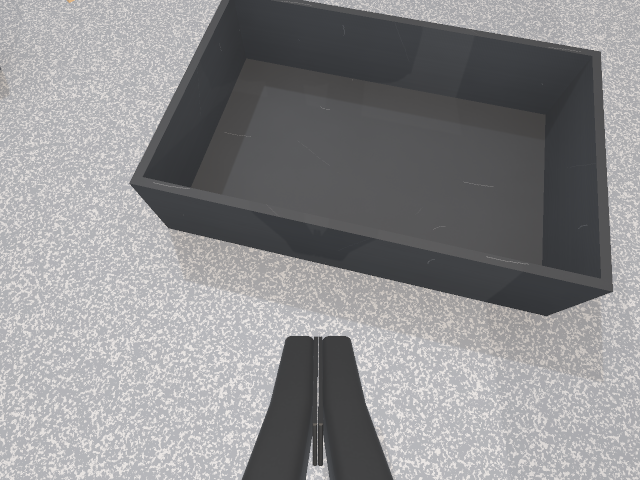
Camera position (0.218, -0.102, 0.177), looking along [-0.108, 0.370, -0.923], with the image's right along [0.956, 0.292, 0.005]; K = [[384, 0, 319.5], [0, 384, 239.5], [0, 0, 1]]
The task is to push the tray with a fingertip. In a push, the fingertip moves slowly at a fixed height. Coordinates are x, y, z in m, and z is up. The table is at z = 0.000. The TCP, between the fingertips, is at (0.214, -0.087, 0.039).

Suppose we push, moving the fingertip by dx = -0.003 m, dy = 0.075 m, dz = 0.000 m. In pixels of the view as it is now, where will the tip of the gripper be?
(363, 173)

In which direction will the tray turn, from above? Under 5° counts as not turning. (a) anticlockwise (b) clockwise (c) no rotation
c

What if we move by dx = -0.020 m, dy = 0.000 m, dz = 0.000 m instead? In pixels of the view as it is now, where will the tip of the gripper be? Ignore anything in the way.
(264, 337)

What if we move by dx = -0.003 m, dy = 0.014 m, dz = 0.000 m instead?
(321, 311)
